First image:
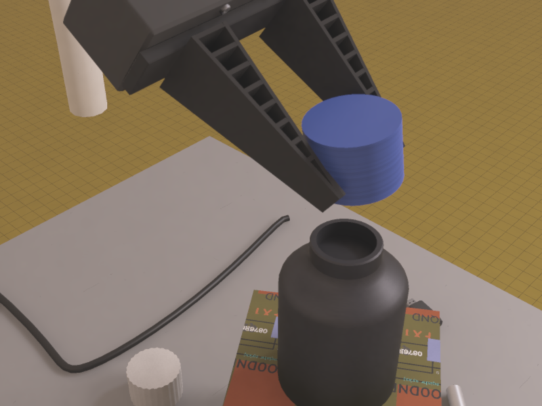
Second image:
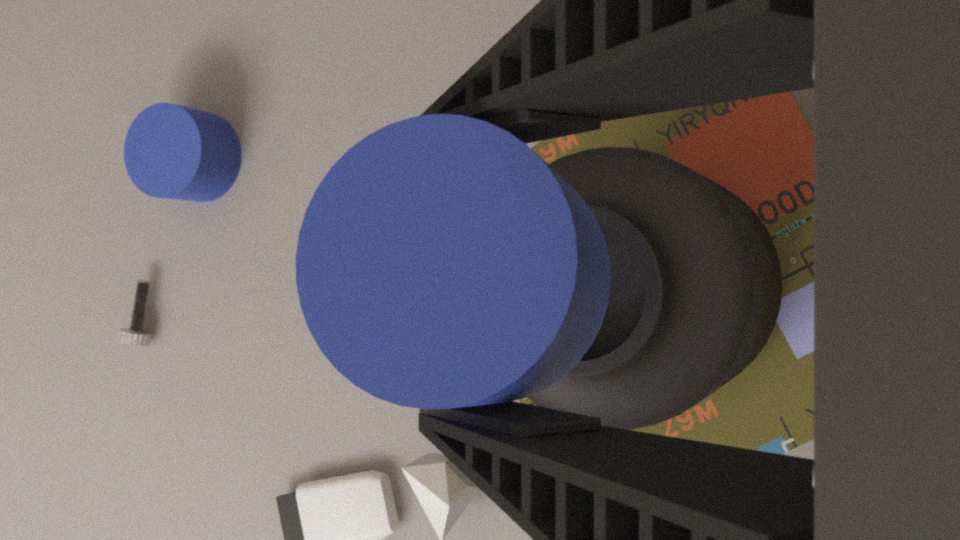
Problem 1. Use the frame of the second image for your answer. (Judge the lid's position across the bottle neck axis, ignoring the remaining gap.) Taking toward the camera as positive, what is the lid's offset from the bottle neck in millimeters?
-3.7 mm
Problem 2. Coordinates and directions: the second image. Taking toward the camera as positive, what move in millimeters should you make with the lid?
3.7 mm
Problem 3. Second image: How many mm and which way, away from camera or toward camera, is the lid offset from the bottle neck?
3.7 mm away from the camera.
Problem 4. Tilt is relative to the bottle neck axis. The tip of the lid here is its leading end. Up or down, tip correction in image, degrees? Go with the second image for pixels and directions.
Up 5°
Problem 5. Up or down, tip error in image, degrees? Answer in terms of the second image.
Down 5°
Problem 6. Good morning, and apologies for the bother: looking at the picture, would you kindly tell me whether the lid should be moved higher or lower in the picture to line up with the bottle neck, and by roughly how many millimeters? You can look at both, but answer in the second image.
Lower, by 2.6 mm
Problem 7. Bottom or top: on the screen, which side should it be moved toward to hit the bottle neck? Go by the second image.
bottom
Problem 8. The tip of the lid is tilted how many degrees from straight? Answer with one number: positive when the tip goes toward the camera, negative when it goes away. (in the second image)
-6°
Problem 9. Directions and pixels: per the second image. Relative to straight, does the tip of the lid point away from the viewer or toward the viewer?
away
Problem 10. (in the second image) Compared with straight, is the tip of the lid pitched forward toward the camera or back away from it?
The tip is pitched back away from the camera.
